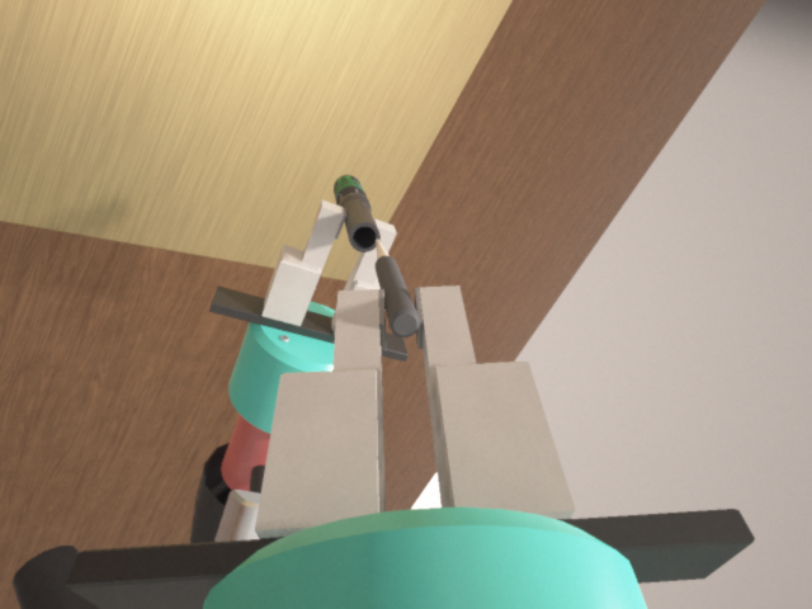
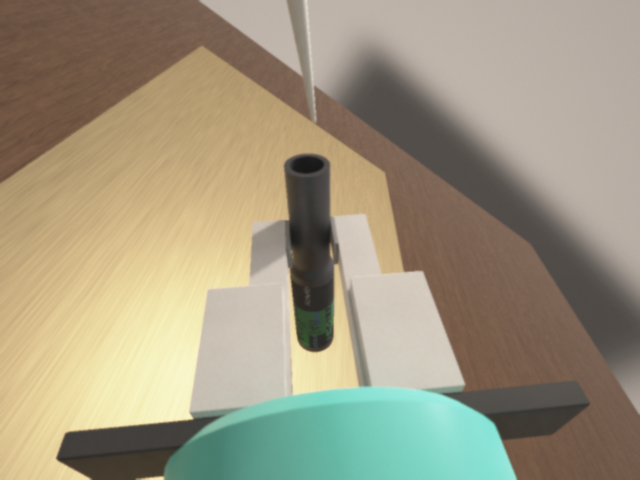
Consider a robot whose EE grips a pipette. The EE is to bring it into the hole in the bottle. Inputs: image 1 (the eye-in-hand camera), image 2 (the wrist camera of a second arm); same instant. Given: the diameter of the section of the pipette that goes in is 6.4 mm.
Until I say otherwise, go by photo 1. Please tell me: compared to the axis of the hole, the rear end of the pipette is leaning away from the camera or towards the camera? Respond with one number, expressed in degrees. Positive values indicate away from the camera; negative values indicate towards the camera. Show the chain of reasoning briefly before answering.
If it were straight, the pipette would be seen about 21° from end-on
It's seen about 14° from end-on
Its rear end leans 21 - 14 = 7° towards the camera, so its tip points away from the camera
So: -7
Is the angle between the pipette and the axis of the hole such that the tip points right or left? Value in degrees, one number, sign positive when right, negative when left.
+1
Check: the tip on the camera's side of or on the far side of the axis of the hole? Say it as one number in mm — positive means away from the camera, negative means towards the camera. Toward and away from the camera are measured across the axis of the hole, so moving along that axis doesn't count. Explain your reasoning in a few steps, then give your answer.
Photo 1: tip at [377, 240], hole at [364, 237]
Photo 2: tip at [314, 122], hole at [306, 164]
Let g be the gap along the axis, d the offset away from photo 1's camera, and s the offset to the right in photo 1
s ≈ 5.0 mm
In photo 1 it looks 3.2 mm out along the axis: 0.35 g + 0.94 d - 0.03 s = 3.2
In photo 2 it looks 13.0 mm out along the axis: 0.87 g - 0.36 d + 0.34 s = 13.0
Solving: g = 12.5 mm, d = -1.1 mm
So: -1.1
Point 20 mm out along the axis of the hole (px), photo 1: [370, 252]
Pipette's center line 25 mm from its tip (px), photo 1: [381, 254]
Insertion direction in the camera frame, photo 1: [-0.19, -0.46, 0.87]
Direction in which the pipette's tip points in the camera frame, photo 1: [-0.13, -0.35, 0.93]
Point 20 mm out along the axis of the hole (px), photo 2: [304, 104]
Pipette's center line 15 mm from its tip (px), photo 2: [306, 71]
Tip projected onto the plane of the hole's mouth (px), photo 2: [315, 157]
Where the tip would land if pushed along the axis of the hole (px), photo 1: [373, 231]
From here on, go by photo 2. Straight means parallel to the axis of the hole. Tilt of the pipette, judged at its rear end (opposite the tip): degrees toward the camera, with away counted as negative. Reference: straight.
-5°
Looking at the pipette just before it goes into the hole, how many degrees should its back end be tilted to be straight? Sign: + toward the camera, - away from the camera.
+5°
